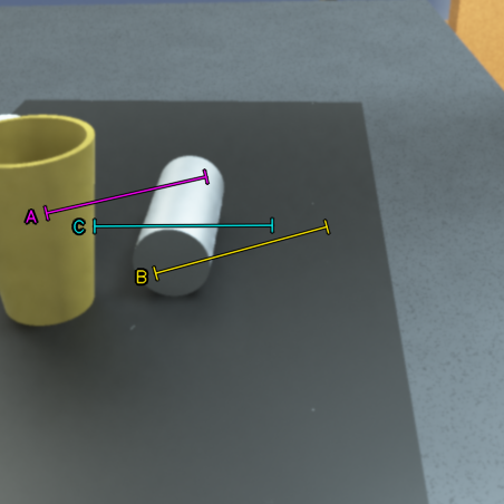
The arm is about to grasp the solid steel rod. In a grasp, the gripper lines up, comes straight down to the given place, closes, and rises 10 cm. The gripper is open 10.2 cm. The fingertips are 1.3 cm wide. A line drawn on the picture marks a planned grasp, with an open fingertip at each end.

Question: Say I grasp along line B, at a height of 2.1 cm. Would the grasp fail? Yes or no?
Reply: Yes
